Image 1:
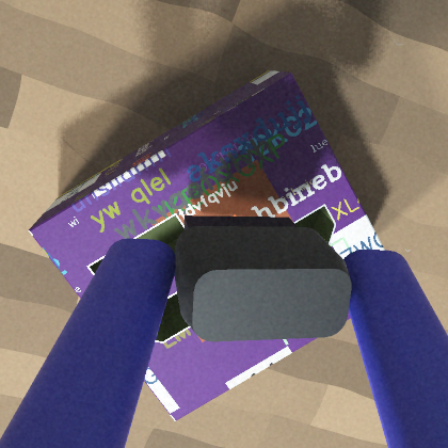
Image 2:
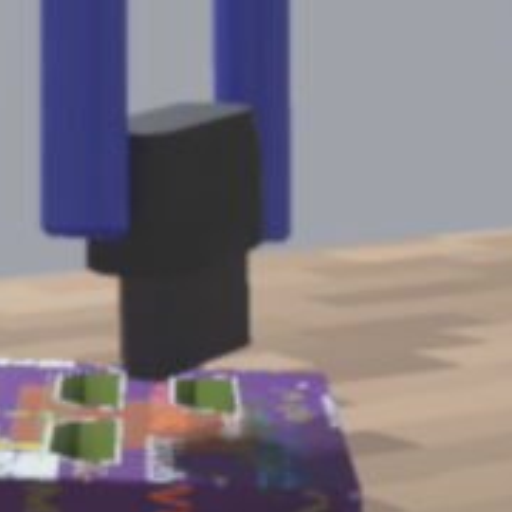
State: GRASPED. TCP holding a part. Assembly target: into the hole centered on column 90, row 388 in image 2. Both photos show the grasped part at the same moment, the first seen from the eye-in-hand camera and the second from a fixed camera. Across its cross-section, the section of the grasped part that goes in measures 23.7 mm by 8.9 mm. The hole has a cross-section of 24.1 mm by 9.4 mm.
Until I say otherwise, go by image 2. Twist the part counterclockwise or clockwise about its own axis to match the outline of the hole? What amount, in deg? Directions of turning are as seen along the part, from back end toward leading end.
Counterclockwise, 34 degrees
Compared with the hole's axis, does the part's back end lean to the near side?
Yes
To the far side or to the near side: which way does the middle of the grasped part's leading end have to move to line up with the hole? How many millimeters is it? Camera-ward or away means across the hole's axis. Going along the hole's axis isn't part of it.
Far side, 22.6 mm
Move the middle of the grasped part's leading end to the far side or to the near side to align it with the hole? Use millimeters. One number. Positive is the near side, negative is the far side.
-22.6
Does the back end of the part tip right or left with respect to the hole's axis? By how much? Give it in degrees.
Left, 3 degrees
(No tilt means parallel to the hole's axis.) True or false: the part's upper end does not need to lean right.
false
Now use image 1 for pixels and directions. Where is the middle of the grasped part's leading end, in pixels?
(236, 234)
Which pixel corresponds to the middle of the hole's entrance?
(181, 310)
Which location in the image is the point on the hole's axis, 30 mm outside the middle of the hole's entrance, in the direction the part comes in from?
(181, 378)
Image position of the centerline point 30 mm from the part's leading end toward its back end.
(266, 291)
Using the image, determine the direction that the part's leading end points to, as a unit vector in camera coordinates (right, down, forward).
[-0.21, -0.29, 0.93]
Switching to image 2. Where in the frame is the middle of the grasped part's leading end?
(179, 360)
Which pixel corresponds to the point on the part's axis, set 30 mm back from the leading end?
(173, 152)
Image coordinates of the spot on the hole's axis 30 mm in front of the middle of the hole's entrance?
(95, 193)
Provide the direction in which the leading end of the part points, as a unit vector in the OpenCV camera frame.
[0.04, 0.99, 0.14]
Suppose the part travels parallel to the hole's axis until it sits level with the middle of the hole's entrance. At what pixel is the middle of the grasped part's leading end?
(177, 427)
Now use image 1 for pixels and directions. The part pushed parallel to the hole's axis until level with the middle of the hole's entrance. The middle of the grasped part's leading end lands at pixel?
(232, 222)
